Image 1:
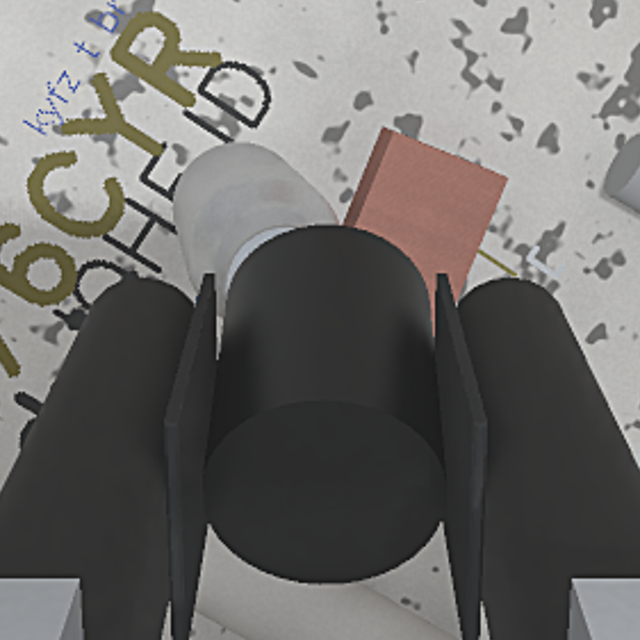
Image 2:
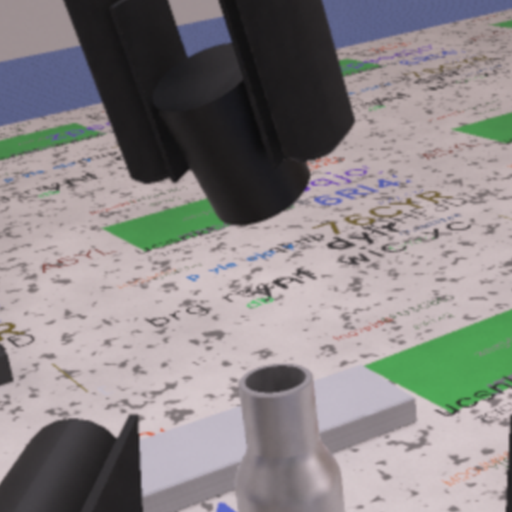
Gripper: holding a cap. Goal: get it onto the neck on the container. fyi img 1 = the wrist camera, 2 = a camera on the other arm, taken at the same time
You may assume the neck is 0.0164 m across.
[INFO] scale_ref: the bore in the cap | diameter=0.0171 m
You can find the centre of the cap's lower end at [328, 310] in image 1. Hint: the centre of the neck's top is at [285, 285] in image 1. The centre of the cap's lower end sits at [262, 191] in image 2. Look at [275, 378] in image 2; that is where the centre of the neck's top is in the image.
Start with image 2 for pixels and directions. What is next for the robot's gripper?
Tilt the cap's tail end 17.7° right and 16.3° farther from the camera, pivoting on its leading end. Shift the cap 2.2 mm left and 5.1 mm closer to the camera. Then push it straight on.
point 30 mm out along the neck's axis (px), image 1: [317, 338]
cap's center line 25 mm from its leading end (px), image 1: [324, 469]
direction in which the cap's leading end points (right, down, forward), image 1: [0.01, -0.53, 0.85]
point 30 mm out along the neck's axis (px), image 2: [259, 248]
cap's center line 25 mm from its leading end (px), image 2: [211, 91]
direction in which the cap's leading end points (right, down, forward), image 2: [0.36, 0.66, 0.66]
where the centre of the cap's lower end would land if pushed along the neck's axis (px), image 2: [284, 367]
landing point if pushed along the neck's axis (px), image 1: [282, 244]
